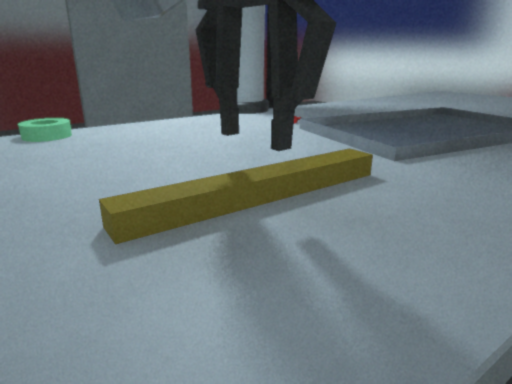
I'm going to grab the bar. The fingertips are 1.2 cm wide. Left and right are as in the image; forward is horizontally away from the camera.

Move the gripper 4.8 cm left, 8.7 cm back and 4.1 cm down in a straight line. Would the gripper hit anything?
Yes.
